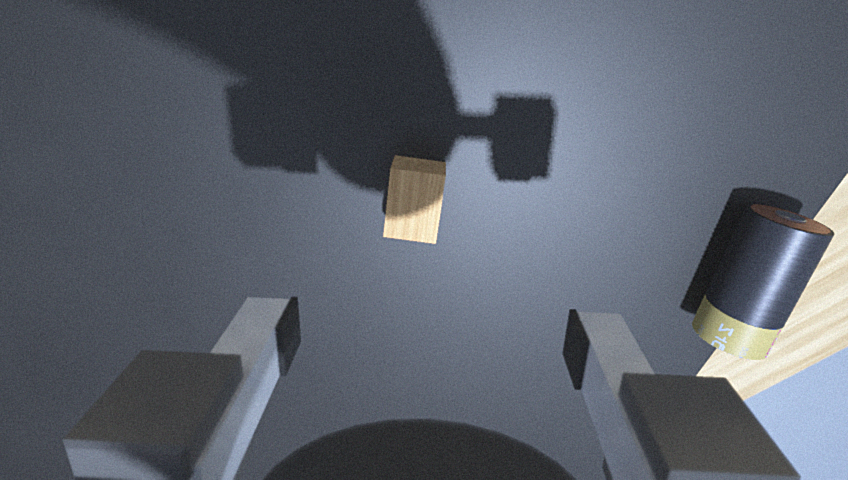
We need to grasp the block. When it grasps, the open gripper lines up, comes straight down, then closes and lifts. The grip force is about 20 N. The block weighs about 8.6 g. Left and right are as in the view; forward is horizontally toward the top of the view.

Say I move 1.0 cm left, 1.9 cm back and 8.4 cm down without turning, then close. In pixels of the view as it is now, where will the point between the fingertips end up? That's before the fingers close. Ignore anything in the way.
(413, 257)

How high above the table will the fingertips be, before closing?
1.4 cm

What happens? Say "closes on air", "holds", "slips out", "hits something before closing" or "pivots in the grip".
closes on air

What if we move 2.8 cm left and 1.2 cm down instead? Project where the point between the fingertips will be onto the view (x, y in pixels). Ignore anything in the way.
(342, 302)

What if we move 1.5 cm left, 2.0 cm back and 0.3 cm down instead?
(384, 373)
